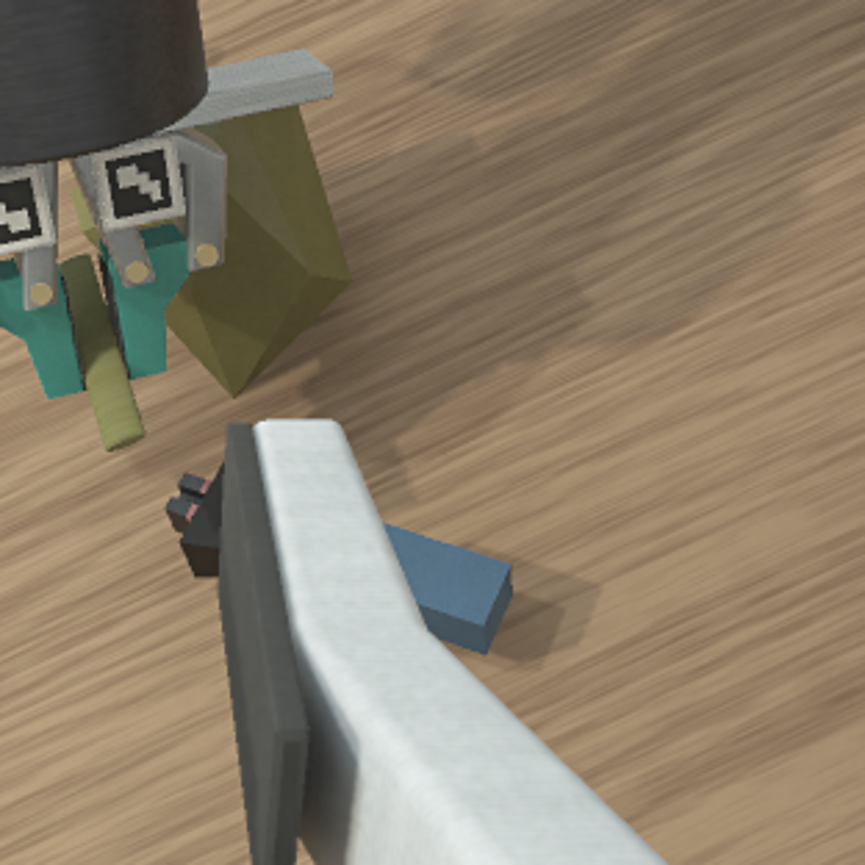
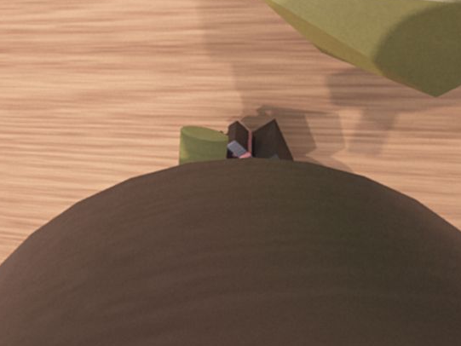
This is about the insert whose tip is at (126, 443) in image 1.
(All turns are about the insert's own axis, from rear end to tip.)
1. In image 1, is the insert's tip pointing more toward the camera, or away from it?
toward

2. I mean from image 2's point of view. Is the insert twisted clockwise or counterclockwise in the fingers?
clockwise

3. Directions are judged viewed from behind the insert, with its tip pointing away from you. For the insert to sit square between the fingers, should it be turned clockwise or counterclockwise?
counterclockwise

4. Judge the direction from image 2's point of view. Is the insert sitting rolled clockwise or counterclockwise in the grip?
clockwise

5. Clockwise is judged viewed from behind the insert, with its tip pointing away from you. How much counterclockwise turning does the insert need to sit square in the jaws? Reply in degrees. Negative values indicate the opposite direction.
+17
